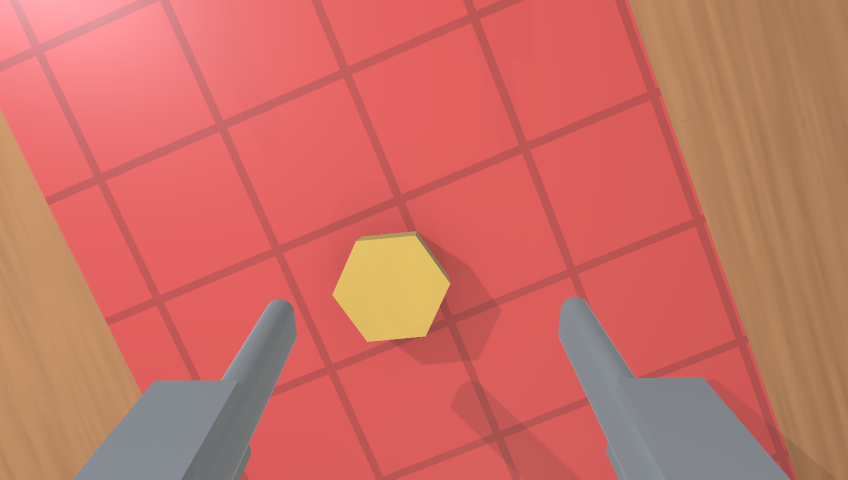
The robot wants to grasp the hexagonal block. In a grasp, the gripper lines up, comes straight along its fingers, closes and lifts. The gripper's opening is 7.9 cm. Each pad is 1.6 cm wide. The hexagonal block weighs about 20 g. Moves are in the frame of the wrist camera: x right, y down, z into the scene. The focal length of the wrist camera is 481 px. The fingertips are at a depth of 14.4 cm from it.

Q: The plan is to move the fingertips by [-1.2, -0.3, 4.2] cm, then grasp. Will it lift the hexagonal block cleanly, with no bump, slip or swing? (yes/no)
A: yes

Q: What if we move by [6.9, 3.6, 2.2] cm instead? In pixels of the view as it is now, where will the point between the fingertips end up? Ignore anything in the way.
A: [627, 415]
